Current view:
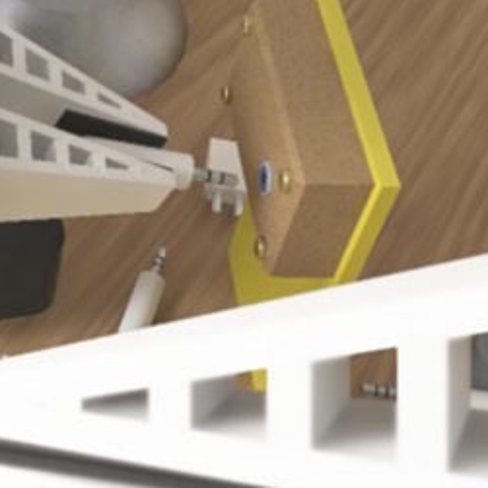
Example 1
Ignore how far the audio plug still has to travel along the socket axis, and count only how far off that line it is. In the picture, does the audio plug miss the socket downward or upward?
It misses downward in the picture.
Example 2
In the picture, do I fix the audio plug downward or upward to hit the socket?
Fix it upward in the picture.
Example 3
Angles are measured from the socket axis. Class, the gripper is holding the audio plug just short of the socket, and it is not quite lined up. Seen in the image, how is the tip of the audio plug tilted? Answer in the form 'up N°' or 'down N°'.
down 8.5°
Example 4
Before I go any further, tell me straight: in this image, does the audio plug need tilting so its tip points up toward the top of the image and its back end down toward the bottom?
Yes
